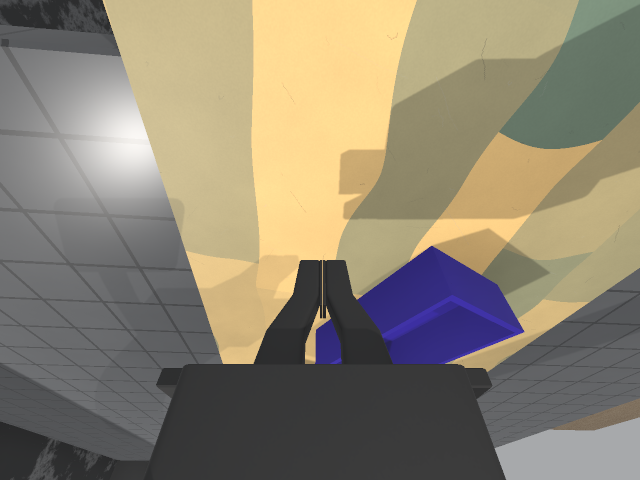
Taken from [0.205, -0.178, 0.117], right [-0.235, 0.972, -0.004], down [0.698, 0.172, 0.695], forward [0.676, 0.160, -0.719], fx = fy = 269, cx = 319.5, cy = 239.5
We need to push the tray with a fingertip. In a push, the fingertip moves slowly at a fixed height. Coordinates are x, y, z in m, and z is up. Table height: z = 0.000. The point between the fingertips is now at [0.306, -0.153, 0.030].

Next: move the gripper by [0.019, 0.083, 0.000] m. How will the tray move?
It slides, and turns clockwise by about 20° (seen from above).

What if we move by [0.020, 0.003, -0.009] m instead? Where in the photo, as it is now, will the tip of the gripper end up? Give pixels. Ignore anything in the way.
[319, 278]

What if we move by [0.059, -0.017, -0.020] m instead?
[278, 295]

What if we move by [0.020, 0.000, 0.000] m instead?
[313, 290]

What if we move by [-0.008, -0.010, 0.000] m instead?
[305, 253]

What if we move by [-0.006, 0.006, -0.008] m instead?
[336, 249]

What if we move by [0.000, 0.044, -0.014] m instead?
[398, 260]
